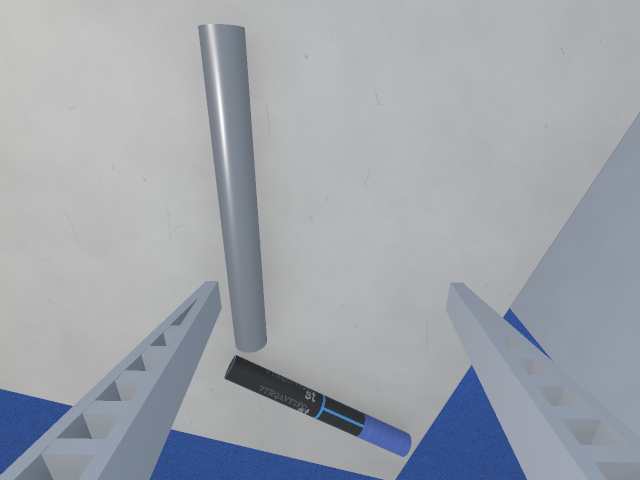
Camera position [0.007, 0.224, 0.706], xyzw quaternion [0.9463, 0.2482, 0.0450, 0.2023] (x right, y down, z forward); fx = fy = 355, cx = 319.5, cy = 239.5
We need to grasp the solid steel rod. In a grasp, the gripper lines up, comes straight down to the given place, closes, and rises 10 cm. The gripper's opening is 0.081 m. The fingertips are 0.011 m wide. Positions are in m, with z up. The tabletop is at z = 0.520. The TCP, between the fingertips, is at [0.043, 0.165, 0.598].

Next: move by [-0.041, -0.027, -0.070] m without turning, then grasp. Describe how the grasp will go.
It's held firmly, and lifts cleanly.

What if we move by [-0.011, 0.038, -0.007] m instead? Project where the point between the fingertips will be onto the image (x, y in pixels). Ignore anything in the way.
[362, 186]

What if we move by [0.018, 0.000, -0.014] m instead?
[371, 295]
